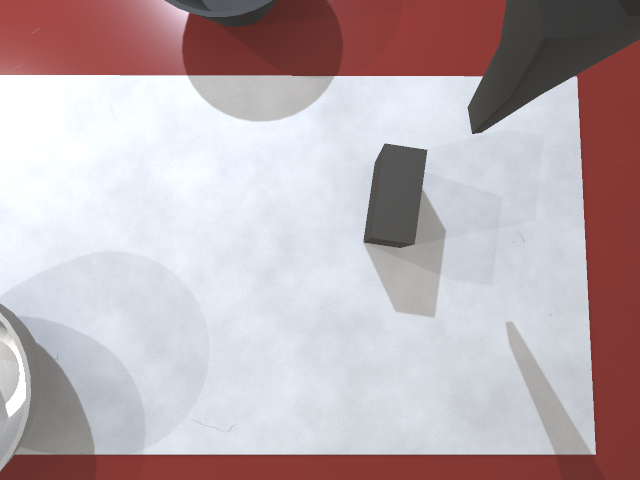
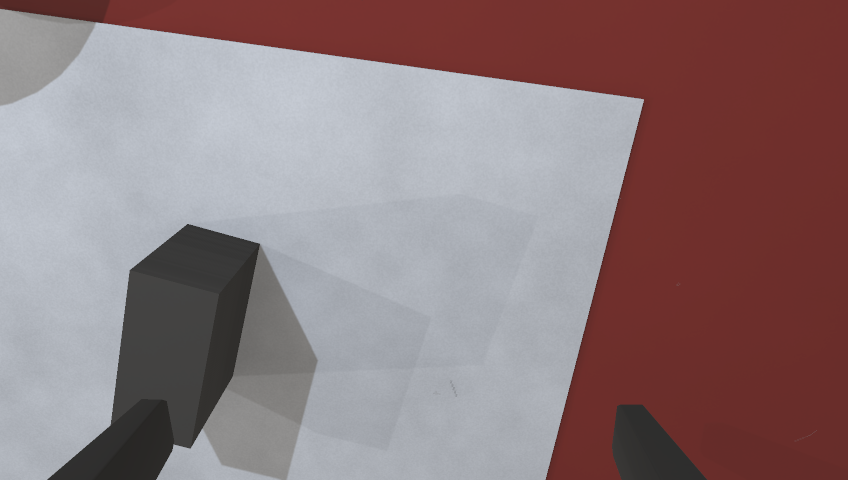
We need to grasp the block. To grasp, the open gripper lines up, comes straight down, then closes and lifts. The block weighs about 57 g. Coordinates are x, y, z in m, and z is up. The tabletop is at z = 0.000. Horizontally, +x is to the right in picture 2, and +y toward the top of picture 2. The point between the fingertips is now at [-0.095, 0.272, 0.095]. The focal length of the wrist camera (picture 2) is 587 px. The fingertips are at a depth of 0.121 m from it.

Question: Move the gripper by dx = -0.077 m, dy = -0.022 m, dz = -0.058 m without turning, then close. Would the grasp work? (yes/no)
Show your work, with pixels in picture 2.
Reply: Open fingertips: [21, 358] and [309, 361]
Their height above the table: 0.037 m
Way in: clear.
The fingers overlap it by 0.005 m from their tips.
Width at the pads: 0.030 m
Once gripped, the pads press on it about 10° from head-on.
Weight: about 57 g
Center of mass: [189, 331], 0.001 m horizontally from the middle of where it's gripped
The pads can hold that.
Answer: yes

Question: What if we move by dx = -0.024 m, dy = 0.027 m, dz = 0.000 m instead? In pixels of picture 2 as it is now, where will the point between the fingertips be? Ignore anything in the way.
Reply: [260, 305]

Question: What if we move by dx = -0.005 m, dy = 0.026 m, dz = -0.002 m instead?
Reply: [361, 304]

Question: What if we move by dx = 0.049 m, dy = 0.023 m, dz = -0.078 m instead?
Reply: [564, 206]
